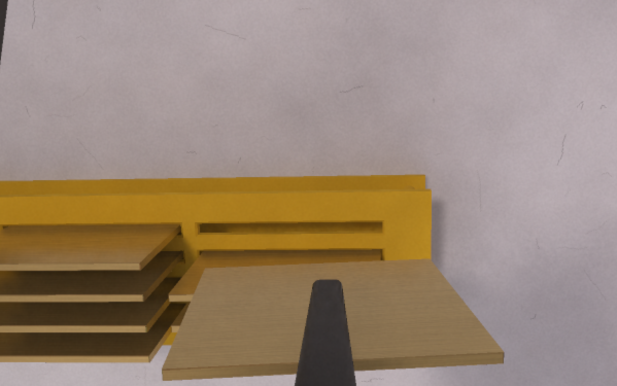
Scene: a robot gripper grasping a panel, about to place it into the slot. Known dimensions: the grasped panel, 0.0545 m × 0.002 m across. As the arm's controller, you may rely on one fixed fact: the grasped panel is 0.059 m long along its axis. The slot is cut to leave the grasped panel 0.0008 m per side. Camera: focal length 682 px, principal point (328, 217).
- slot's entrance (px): (289, 228)
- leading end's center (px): (318, 267)
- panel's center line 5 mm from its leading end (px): (319, 273)
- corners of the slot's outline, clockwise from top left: (196, 224), (382, 222), (382, 233), (197, 235)
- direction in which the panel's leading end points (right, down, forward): [-0.06, -0.20, 0.98]
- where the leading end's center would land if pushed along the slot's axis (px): (328, 225)
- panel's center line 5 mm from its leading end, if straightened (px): (316, 273)
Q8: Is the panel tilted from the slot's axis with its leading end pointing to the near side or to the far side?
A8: far side
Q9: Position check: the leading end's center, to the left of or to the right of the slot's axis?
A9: right
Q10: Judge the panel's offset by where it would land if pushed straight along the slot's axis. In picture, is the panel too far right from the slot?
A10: Yes
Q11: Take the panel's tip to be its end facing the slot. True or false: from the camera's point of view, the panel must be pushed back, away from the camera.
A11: True
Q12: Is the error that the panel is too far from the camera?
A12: No
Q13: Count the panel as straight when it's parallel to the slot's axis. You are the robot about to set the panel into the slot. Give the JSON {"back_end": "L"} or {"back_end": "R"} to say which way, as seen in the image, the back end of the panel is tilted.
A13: {"back_end": "R"}
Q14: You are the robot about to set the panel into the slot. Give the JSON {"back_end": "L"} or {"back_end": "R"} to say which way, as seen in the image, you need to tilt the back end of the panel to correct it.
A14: {"back_end": "L"}
